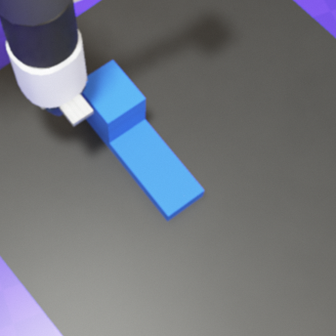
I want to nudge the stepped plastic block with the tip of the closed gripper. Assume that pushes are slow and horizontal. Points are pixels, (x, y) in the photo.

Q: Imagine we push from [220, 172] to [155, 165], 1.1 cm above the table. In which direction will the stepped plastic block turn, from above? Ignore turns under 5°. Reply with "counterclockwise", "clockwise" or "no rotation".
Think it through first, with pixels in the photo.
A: In the photo, it goes mostly left.
The center of mass is at [126, 126]. Projected to the push's height, it's at [126, 131].
The push's line passes below the center of mass.
Pushing left, below the center of mass, turns it clockwise.
Answer: clockwise
